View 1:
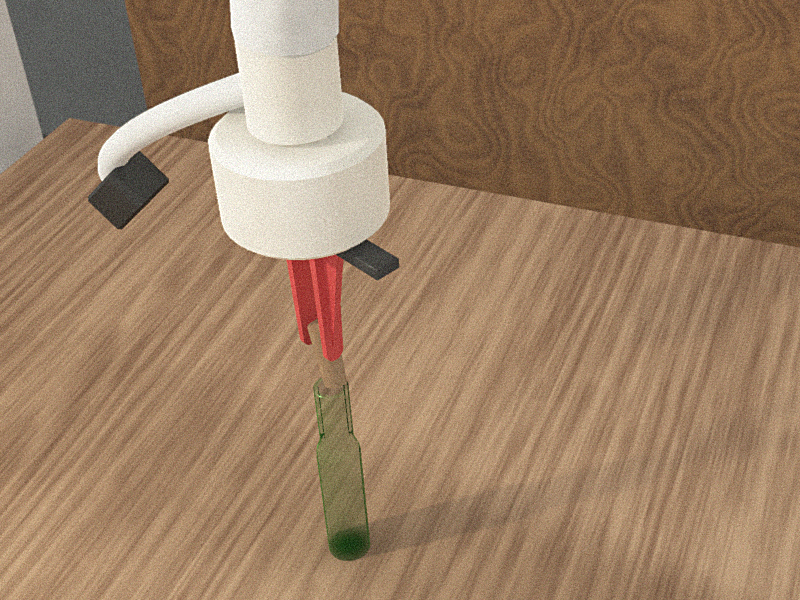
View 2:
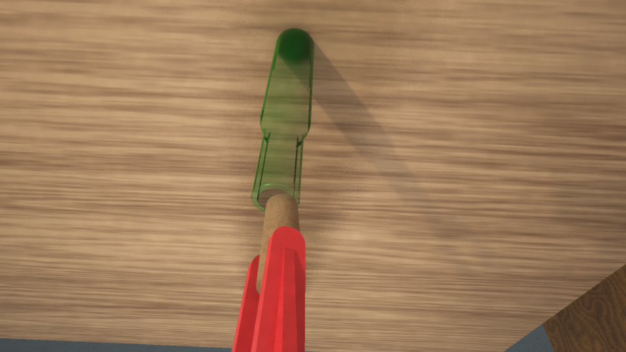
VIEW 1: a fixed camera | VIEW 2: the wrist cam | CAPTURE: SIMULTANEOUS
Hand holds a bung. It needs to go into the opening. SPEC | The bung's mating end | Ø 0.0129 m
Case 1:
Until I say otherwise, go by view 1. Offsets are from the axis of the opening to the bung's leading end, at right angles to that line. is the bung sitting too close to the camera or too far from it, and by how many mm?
too far from the camera, 1 mm
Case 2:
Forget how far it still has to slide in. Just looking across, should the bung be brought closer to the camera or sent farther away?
closer
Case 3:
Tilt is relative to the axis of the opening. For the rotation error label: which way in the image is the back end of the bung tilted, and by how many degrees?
Left, 6.6°
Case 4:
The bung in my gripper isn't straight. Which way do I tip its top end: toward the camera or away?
Toward the camera.
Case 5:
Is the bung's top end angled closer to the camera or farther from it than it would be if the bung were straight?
It's angled farther from the camera.
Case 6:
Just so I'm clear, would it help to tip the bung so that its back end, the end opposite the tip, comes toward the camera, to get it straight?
Yes
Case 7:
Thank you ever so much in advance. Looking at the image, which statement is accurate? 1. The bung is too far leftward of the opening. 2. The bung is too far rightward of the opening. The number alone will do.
2
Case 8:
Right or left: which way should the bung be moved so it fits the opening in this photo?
left
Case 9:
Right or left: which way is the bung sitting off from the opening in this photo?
right
